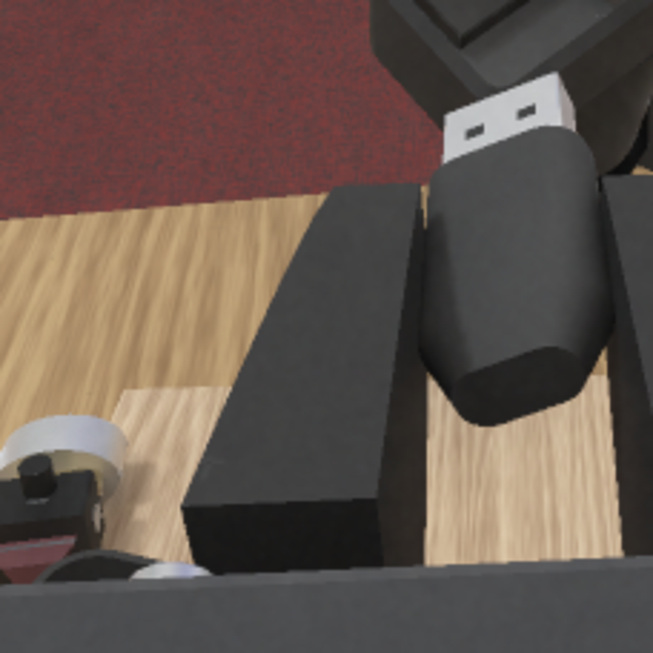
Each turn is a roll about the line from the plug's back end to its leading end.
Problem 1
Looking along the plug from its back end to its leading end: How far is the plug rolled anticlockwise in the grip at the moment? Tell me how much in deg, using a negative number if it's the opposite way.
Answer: 22
